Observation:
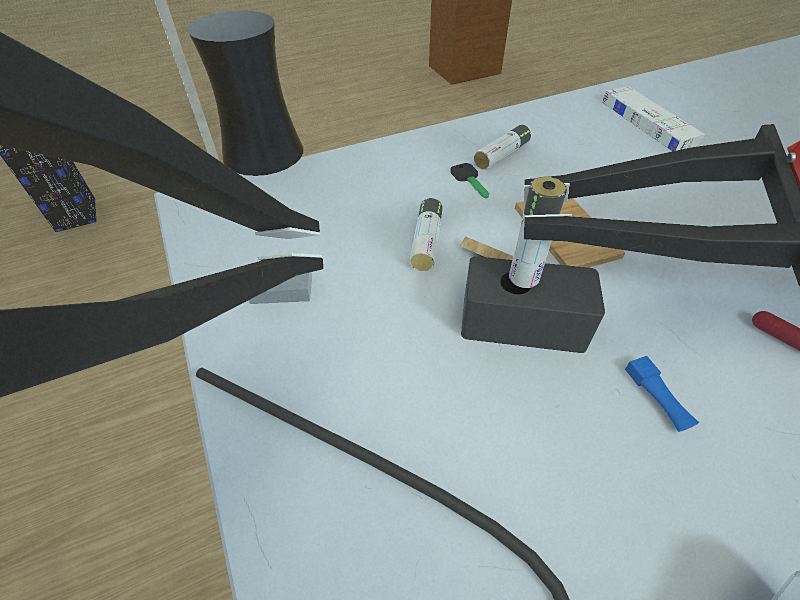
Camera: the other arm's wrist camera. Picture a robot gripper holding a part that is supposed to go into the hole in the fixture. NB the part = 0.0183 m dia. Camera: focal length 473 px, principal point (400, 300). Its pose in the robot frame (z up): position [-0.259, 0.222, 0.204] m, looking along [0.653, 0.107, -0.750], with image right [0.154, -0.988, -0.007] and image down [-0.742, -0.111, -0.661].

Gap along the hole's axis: 4 mm
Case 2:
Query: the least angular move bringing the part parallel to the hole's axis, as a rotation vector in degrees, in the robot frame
[0, -1, 0]
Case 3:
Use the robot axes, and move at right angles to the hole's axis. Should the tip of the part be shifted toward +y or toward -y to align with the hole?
+y
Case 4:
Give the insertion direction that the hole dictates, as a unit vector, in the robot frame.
[0.00, 0.00, -1.00]
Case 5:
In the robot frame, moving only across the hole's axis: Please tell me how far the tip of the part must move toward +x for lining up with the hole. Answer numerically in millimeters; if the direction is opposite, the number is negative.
-2
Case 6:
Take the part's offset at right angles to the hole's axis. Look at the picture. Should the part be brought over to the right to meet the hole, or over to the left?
left
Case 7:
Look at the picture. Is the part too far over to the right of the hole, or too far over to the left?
right
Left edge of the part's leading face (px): (509, 274)
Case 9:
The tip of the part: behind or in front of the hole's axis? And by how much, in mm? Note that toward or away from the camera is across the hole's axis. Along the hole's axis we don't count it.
2 mm behind
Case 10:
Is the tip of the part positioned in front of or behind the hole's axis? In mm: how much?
2 mm behind
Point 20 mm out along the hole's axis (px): (522, 259)
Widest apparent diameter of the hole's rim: 32 px
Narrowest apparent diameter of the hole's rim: 22 px
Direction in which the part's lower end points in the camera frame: [0.00, 0.67, 0.74]
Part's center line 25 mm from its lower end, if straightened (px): (532, 246)
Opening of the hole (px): (515, 282)
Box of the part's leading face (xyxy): [509, 267, 539, 288]
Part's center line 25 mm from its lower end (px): (532, 246)
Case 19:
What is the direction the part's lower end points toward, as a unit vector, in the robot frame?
[-0.01, 0.00, -1.00]
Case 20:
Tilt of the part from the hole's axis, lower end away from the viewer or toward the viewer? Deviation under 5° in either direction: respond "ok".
ok
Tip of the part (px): (524, 277)
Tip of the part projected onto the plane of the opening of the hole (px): (523, 281)
